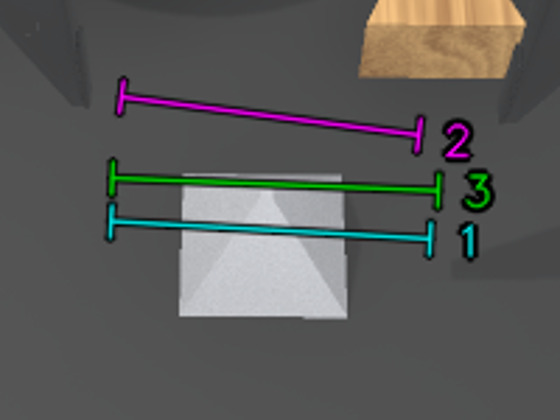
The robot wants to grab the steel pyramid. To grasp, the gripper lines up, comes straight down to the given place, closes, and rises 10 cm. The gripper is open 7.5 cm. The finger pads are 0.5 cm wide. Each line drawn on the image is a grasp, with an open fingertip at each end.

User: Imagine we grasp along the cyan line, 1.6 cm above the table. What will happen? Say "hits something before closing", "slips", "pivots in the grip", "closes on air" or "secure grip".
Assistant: slips
